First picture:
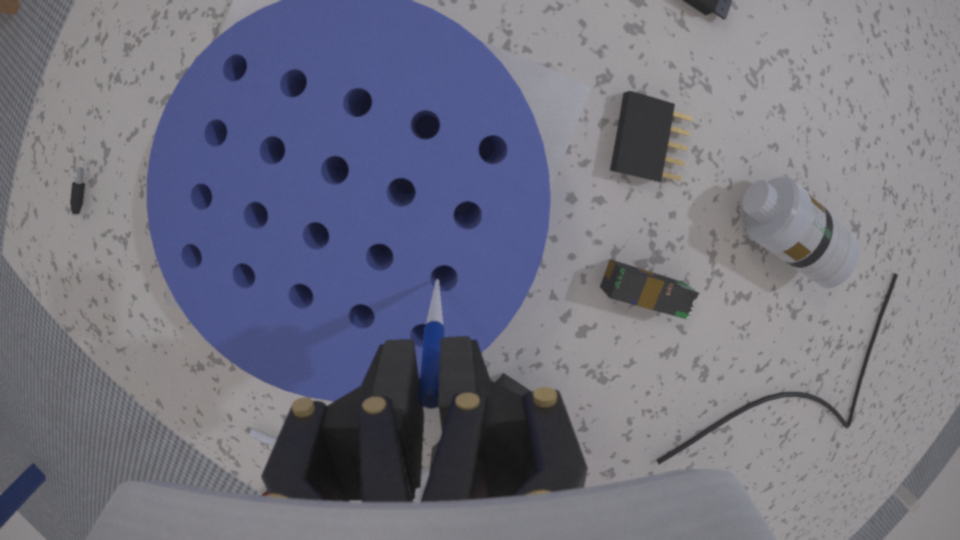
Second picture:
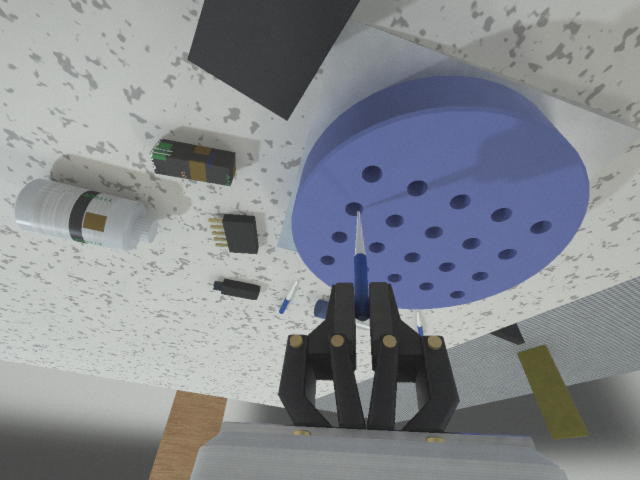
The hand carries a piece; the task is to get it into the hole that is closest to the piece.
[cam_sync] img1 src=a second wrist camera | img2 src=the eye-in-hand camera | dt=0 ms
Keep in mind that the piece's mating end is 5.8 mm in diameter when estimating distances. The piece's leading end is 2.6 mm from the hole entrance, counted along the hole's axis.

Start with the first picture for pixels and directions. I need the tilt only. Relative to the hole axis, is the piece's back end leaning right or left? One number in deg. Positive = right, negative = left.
-2.1

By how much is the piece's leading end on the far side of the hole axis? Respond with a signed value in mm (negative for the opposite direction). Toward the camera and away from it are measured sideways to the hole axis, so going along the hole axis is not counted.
0.1

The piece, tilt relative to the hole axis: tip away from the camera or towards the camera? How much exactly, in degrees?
Towards, 4.0°

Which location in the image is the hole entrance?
[444, 278]

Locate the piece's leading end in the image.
[437, 280]

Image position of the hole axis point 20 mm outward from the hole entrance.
[445, 296]

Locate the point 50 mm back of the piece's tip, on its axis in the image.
[433, 348]

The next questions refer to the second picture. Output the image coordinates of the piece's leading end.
[358, 211]

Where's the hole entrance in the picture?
[354, 209]

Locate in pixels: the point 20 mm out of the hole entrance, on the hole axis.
[353, 232]

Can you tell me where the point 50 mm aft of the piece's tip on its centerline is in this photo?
[360, 274]

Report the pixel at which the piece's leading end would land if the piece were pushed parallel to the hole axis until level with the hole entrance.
[358, 209]

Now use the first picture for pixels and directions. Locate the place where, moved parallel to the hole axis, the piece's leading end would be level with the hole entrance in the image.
[437, 278]

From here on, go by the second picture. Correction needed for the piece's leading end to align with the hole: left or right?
Left
